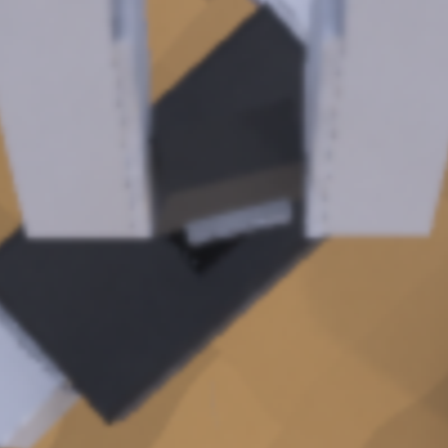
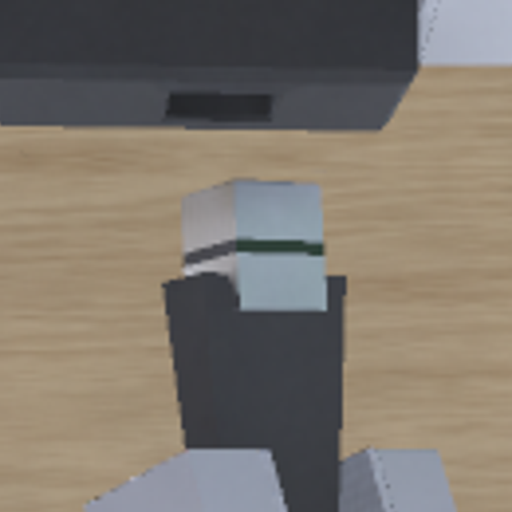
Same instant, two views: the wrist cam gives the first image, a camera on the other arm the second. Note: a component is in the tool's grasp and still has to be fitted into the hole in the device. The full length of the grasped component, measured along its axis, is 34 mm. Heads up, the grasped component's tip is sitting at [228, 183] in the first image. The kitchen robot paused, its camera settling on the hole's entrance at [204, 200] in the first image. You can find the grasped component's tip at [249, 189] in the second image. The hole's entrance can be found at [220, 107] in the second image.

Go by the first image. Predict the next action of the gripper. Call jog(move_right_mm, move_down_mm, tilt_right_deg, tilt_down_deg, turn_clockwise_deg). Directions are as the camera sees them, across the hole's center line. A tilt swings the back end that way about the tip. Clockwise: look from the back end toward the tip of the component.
jog(-2.4, 1.0, -4, 1, -28)

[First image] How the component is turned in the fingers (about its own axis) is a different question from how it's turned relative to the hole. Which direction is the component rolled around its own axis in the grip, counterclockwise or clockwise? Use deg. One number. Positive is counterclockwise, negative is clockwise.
13.6
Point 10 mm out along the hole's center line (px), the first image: [196, 193]
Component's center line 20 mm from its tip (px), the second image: [262, 431]
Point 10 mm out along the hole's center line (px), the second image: [220, 227]
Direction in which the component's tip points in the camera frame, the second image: [-0.05, -0.99, 0.09]
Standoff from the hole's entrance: 6.7 mm
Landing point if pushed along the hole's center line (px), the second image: [249, 110]
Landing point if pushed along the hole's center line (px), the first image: [233, 188]

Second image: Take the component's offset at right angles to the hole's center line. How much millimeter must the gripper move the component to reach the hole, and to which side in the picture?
2.4 mm to the left

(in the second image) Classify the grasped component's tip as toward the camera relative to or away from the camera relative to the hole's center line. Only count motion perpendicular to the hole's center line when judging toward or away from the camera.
Away
